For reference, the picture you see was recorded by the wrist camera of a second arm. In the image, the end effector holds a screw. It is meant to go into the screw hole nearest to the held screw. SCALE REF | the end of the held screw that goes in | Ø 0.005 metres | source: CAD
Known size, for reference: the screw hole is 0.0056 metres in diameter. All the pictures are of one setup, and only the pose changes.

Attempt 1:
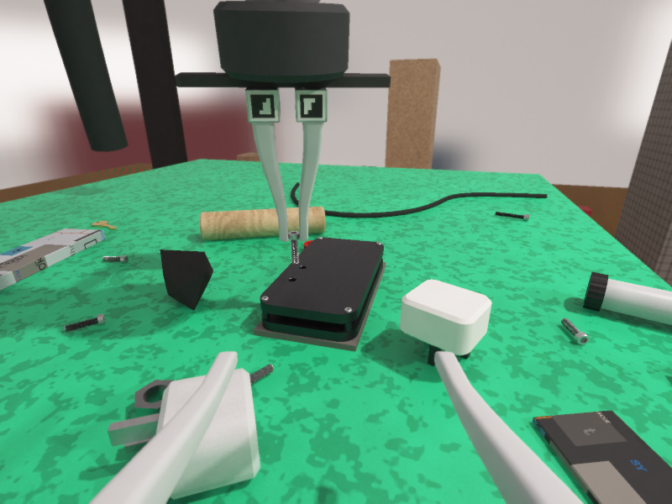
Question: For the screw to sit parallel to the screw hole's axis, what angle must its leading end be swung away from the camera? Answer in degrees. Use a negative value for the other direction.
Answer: -3

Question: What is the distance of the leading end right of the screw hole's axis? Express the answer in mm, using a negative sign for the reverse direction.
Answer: +2.9

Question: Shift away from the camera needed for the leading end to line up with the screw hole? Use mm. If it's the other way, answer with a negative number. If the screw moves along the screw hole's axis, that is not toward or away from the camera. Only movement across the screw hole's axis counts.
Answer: +2.0
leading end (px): [295, 262]
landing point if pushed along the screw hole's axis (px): [296, 280]

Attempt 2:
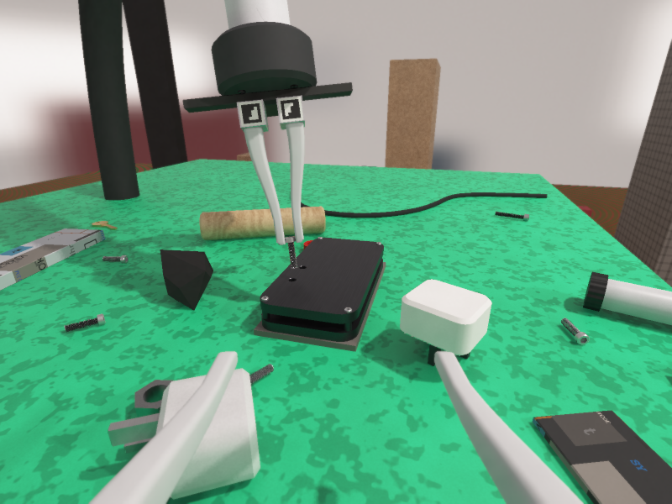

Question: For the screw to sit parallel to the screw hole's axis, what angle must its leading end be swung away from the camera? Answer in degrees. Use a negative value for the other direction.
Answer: +15

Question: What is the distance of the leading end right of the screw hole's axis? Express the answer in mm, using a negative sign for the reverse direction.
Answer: +2.0

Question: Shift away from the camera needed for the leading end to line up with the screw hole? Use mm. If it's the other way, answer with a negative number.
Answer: -2.0
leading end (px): [294, 267]
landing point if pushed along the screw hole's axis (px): [294, 278]
